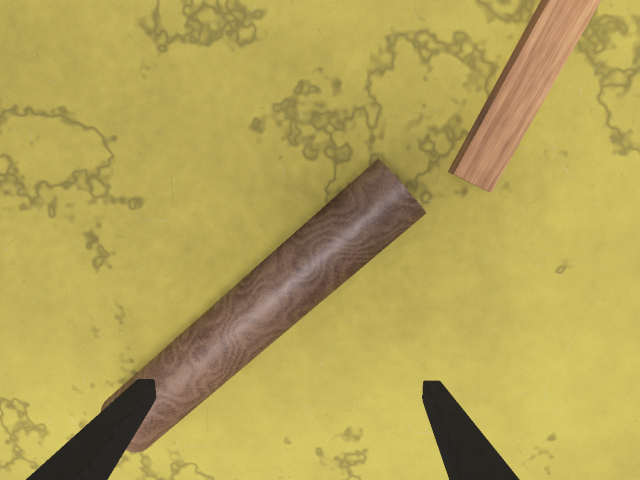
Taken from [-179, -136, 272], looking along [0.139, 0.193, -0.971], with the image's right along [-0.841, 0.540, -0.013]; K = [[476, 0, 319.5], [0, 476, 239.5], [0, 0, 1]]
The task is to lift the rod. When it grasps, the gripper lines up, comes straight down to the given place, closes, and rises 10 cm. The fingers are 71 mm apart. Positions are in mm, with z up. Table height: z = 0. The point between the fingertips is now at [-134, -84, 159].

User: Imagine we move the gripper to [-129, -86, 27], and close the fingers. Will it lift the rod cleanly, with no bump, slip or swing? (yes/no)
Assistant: no

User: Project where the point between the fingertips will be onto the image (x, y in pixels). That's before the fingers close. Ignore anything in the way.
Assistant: [297, 256]
